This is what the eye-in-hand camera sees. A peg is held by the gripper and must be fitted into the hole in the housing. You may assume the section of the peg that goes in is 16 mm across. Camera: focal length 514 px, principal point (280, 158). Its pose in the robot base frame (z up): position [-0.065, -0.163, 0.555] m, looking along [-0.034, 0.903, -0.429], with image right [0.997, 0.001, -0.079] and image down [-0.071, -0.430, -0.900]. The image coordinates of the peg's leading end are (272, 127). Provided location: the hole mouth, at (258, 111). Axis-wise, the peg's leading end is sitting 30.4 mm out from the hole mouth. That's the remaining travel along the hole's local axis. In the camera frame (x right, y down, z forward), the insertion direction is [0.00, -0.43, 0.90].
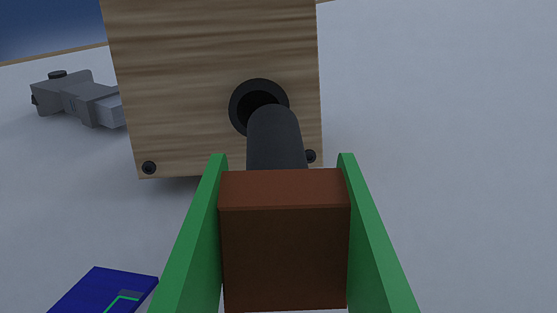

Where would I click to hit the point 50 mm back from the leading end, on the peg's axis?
(281, 211)
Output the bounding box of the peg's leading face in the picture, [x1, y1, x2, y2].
[250, 106, 295, 147]
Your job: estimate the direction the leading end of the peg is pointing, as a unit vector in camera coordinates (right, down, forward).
[-0.05, -0.43, 0.90]
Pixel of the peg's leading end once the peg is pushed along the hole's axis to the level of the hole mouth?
(274, 95)
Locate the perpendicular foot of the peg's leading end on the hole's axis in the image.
(255, 145)
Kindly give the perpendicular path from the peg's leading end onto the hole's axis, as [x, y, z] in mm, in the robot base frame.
[-6.1, 0.0, -5.6]
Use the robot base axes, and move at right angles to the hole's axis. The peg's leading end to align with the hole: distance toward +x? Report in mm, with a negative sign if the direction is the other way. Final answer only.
-6.1
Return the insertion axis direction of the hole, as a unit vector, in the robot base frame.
[0.00, 1.00, 0.00]
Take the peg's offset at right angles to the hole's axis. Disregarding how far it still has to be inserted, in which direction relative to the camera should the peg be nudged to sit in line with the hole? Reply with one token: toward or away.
away
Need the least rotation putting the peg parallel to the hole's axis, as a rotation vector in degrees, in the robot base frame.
[0, 0, -3]
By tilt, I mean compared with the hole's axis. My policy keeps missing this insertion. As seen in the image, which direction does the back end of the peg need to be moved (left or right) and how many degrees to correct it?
Left, 3 degrees
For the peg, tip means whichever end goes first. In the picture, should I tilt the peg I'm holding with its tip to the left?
No
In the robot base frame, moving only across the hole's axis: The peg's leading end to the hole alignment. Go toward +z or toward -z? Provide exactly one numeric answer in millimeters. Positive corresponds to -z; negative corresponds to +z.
5.6
